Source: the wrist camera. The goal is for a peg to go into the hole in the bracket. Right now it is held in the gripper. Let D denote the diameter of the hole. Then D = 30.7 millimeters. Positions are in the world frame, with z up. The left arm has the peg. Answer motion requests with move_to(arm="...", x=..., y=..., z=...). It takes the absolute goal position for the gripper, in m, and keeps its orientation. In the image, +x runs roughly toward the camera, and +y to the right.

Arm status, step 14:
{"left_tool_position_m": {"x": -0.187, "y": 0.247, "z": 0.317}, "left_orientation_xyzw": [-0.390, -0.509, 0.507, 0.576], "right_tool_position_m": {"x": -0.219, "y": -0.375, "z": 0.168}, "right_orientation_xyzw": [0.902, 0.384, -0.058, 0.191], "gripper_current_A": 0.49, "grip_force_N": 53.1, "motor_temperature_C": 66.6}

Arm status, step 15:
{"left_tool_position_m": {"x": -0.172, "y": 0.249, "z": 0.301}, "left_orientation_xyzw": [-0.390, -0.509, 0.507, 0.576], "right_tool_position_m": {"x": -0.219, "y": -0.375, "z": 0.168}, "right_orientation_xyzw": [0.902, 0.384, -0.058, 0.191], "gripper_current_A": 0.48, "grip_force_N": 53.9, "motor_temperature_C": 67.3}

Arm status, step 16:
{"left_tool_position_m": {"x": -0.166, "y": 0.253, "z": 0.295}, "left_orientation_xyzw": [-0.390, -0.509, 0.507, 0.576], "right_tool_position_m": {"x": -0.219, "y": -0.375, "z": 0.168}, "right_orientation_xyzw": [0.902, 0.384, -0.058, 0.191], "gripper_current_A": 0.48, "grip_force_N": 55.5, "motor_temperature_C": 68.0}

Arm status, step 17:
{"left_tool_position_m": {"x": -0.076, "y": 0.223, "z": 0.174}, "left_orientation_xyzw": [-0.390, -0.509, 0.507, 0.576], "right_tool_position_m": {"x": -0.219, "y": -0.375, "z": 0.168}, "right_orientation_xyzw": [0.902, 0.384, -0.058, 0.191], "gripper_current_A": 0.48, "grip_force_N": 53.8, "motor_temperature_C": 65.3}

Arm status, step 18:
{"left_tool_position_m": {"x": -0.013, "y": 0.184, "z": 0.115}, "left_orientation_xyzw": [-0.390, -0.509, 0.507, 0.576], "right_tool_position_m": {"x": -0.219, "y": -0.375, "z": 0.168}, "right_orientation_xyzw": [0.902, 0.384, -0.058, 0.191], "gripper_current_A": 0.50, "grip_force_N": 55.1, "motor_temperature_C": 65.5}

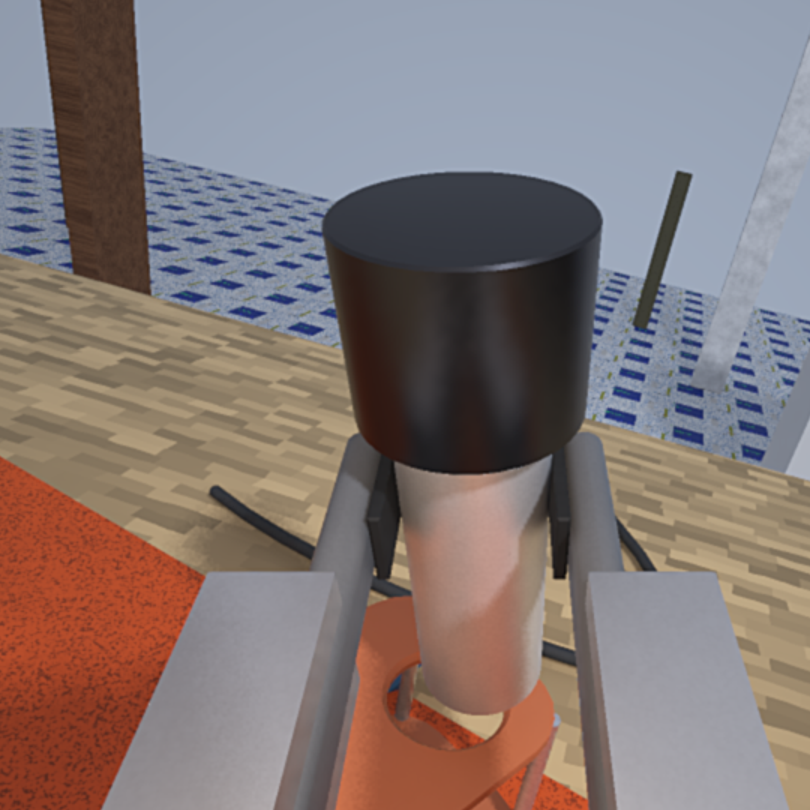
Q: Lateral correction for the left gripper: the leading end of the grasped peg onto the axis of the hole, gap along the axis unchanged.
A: move_to(arm="left", x=-0.011, y=0.177, z=0.115)
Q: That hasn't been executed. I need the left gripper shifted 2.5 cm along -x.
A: move_to(arm="left", x=-0.038, y=0.184, z=0.115)
